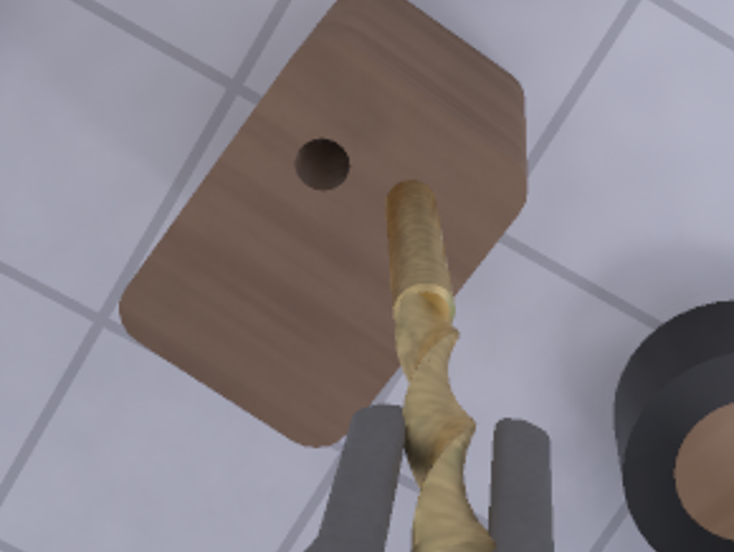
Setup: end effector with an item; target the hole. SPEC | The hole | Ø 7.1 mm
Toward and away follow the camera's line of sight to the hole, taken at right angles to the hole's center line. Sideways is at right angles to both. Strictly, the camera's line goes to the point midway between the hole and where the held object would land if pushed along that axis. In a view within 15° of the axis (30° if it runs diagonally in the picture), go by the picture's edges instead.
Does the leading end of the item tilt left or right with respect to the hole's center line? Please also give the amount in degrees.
8 deg left

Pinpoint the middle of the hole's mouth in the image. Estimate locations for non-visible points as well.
(322, 164)

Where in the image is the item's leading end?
(410, 201)

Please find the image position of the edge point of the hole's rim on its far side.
(313, 189)

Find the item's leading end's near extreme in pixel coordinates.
(417, 183)

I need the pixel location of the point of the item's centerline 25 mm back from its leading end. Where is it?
(422, 296)

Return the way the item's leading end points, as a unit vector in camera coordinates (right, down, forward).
[-0.15, -0.24, 0.96]

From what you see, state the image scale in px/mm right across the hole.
7.8

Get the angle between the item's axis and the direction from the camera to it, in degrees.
22

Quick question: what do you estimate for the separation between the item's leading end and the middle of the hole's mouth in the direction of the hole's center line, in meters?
0.0106

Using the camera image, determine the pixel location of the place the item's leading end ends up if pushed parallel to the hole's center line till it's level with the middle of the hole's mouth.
(417, 171)
